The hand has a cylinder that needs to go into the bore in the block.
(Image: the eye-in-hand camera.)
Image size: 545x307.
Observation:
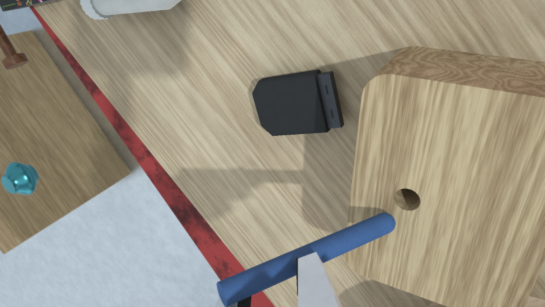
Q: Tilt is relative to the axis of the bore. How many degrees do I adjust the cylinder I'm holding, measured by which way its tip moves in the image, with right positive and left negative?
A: -31°
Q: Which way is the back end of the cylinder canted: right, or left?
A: It's canted left.
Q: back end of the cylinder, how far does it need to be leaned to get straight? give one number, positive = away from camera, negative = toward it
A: -8°
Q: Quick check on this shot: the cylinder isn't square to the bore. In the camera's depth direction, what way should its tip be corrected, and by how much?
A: Away from the camera, 8°
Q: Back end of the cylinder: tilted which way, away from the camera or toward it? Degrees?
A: Away from the camera, 8°
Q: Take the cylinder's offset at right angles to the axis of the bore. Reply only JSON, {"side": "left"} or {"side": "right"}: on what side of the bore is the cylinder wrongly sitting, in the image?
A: {"side": "left"}
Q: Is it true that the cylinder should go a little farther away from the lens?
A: No
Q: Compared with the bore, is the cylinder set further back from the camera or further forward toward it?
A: Further back
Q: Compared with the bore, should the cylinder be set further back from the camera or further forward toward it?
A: Further forward
